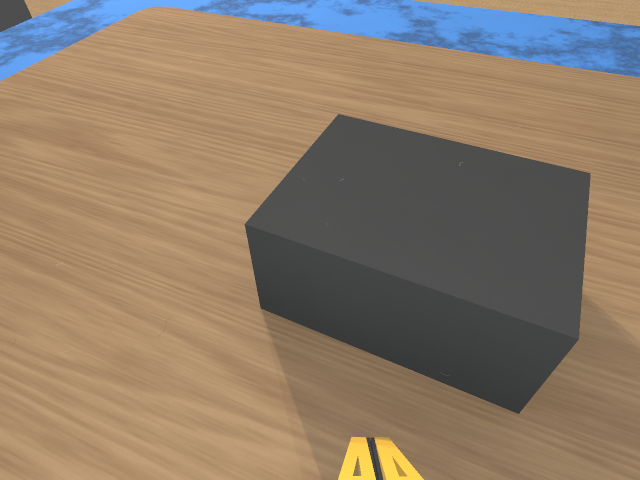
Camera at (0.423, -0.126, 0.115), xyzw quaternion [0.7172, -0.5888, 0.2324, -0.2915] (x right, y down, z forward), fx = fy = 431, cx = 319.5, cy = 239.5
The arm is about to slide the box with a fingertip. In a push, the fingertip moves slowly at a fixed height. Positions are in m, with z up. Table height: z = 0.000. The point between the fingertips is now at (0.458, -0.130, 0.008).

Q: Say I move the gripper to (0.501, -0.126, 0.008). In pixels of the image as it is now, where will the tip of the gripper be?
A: (372, 301)

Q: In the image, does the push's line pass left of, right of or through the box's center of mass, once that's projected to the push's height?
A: Left of it

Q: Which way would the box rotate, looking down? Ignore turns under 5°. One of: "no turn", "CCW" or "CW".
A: CW

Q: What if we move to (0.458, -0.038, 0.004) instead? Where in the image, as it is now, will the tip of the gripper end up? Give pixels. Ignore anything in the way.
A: (29, 391)

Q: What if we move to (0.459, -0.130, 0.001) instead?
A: (368, 461)
